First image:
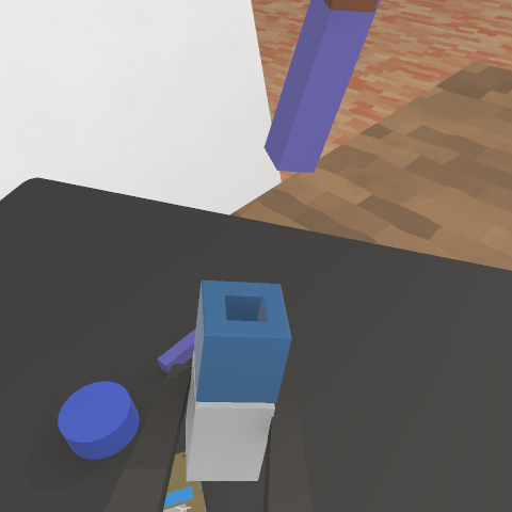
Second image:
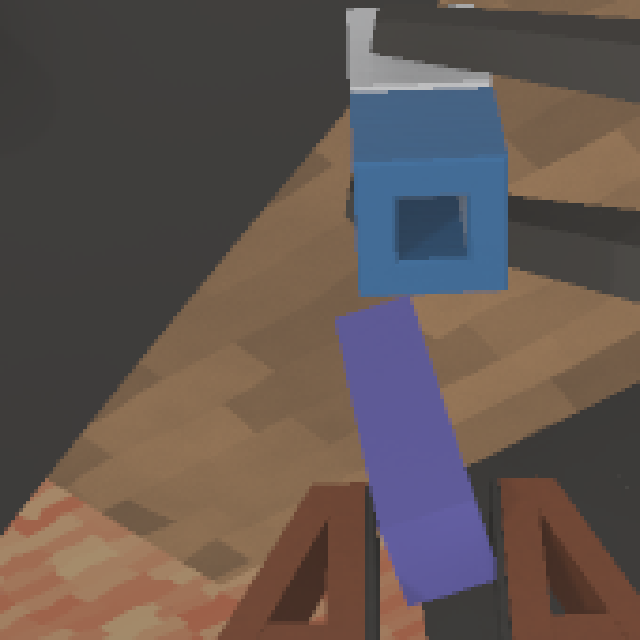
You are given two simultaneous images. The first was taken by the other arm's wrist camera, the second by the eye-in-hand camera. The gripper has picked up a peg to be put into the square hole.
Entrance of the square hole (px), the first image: (244, 306)
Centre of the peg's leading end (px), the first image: (288, 160)
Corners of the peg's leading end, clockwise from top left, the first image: (264, 147), (299, 150), (314, 172), (277, 170)
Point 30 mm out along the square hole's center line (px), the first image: (267, 171)
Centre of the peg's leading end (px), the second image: (383, 340)
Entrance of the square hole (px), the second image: (432, 229)
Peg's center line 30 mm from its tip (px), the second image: (427, 506)
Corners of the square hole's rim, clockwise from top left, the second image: (396, 200), (467, 197), (467, 258), (398, 262)
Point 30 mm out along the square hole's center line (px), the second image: (452, 383)
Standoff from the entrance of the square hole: 29.3 mm
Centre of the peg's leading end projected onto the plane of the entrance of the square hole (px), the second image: (373, 194)
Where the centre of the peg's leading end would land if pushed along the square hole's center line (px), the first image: (264, 288)

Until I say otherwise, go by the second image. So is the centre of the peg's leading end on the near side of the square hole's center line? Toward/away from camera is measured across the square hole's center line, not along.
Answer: Yes

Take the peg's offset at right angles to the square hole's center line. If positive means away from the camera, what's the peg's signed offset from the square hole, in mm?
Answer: -5.0 mm

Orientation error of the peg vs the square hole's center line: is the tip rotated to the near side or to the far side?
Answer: Far side

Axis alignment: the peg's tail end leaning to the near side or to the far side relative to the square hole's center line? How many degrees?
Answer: Near side, 6.6°

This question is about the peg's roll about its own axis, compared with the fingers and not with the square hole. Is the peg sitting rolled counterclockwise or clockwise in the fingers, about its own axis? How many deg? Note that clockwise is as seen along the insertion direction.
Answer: Counterclockwise, 14.4°

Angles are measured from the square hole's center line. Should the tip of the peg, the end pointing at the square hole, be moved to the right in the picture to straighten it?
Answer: Yes

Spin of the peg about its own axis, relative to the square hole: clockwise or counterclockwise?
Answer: Counterclockwise
